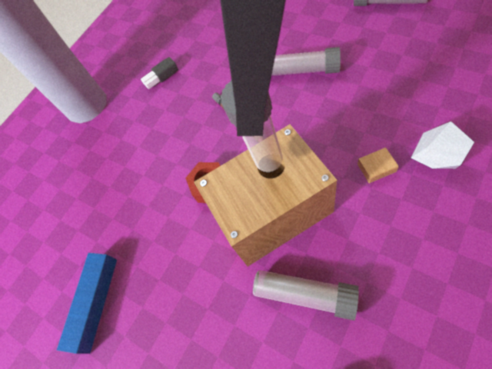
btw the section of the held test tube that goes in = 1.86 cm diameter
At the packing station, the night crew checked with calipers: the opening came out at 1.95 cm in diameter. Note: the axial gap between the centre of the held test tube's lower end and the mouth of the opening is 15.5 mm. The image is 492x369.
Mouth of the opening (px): [271, 166]
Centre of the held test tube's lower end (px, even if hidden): [268, 159]
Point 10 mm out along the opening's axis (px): [269, 159]
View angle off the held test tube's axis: 28°
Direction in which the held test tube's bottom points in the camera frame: [0.22, 0.37, 0.90]
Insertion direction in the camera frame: [0.18, 0.43, 0.88]
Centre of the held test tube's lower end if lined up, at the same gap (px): [268, 155]
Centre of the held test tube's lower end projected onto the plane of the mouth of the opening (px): [271, 170]

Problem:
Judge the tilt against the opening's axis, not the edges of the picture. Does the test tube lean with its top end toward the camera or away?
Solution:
toward

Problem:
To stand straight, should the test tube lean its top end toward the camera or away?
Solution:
away

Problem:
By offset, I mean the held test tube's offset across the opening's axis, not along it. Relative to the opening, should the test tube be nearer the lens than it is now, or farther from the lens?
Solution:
Farther

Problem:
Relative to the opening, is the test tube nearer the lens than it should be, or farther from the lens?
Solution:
Nearer
